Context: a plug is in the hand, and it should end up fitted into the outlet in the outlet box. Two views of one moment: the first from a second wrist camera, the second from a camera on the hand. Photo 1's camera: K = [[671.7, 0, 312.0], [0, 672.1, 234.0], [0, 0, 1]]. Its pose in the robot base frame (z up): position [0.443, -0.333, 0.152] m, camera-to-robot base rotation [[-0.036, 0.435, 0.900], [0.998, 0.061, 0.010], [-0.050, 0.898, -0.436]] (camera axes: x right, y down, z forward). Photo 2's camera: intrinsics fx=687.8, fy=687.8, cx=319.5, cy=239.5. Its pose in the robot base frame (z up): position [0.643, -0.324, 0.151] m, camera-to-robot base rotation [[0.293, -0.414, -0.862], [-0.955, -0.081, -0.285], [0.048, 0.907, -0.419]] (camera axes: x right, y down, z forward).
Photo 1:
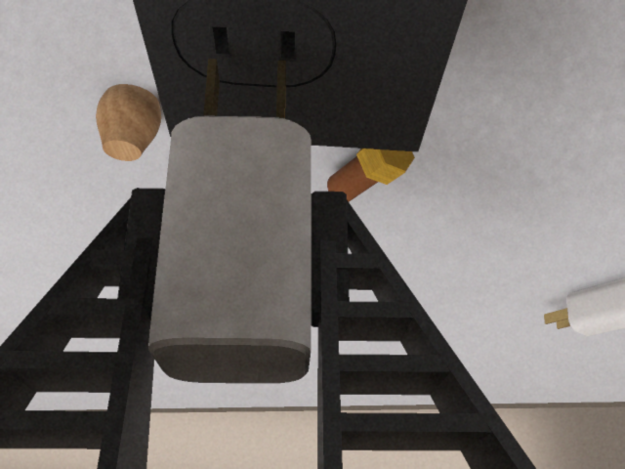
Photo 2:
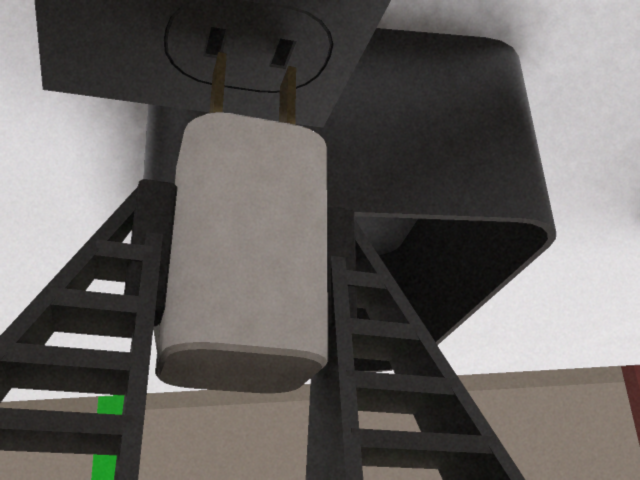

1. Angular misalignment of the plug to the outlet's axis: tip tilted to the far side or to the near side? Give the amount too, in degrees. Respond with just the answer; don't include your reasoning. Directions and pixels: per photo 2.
0.7° to the far side

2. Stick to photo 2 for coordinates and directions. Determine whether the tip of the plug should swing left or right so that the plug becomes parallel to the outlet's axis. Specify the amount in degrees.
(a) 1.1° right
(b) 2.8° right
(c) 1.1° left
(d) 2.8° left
d
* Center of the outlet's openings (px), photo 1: [254, 44]
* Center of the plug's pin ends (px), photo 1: [248, 69]
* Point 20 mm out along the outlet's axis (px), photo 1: [244, 132]
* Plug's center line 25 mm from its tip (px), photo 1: [242, 185]
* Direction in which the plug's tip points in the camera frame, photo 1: [0.00, -0.90, 0.43]
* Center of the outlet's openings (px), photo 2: [249, 48]
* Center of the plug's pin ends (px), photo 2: [254, 69]
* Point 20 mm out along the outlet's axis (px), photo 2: [249, 139]
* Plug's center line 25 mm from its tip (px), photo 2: [248, 188]
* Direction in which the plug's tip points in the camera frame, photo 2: [0.00, -0.90, 0.43]
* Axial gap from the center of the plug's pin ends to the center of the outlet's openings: 5 mm
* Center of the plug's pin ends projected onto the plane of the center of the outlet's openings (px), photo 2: [254, 46]
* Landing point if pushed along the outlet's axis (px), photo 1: [250, 47]
